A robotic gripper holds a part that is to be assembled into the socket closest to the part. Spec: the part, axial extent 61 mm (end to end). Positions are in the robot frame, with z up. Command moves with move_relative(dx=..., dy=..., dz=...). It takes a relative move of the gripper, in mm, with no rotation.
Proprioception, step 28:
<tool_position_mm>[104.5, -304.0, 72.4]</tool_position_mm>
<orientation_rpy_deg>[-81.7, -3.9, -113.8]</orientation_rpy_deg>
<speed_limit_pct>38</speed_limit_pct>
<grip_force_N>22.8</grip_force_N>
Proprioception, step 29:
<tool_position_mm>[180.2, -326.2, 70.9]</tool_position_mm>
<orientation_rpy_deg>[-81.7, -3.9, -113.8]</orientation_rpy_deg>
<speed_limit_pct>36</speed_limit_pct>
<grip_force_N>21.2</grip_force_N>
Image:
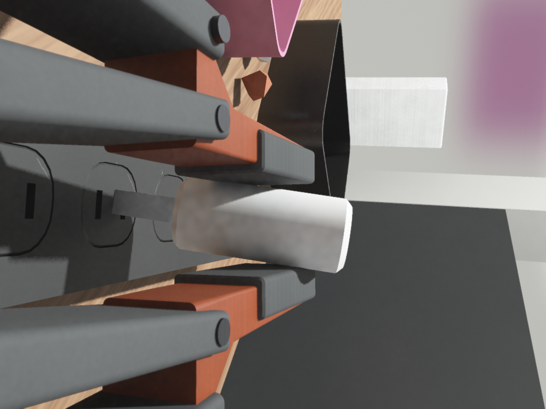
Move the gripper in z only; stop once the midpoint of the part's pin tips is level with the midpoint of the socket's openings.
move_relative(dx=0.0, dy=0.0, dz=-2.9)

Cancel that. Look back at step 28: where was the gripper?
[104.5, -304.0, 72.4]
